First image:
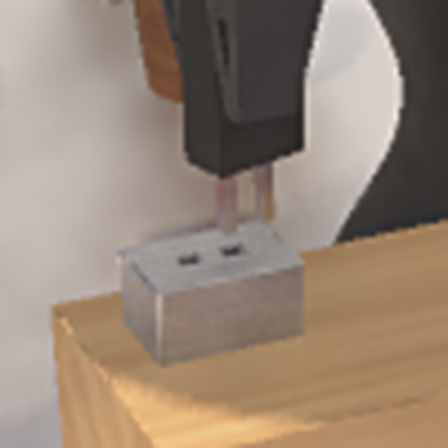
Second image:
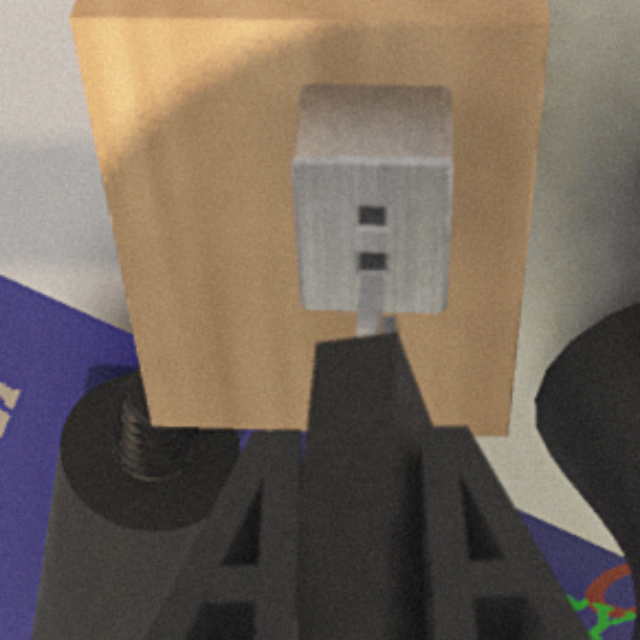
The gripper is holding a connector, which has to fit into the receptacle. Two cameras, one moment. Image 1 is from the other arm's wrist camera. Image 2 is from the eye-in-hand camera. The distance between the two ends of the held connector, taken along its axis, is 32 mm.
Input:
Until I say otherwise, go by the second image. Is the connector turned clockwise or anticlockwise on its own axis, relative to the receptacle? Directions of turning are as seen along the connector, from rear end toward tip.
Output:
Anticlockwise
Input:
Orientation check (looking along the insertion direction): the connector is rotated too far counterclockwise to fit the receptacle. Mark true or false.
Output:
True
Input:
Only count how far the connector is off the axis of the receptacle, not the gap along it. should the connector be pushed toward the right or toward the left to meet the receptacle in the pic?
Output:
toward the left
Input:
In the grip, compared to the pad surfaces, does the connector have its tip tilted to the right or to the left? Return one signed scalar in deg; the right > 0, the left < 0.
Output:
4
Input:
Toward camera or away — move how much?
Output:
4.5 mm toward the camera.
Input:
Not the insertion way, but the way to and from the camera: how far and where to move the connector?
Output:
4.5 mm closer to the camera
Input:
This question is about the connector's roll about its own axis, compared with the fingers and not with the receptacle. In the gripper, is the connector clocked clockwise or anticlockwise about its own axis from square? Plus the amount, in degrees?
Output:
Anticlockwise, 14 degrees
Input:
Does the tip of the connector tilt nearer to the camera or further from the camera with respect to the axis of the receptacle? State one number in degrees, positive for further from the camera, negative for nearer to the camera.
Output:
0
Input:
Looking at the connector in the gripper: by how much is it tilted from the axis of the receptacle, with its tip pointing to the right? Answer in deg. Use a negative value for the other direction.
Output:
1
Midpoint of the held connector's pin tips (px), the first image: x=246, y=225
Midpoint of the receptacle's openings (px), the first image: x=210, y=254
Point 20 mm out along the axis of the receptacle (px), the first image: x=204, y=76
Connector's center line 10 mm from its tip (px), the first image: x=244, y=139
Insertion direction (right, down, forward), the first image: [0.04, 0.85, 0.53]
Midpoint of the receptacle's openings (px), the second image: x=372, y=242
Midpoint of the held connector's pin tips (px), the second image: x=381, y=301
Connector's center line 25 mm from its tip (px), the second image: x=364, y=599
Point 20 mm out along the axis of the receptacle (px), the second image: x=361, y=462
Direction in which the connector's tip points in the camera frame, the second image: [0.07, -0.63, 0.77]
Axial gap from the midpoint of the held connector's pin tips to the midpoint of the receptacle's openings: 2.1 mm
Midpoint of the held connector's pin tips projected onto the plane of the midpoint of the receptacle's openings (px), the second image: x=381, y=281
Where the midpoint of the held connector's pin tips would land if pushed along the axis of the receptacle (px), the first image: x=246, y=243
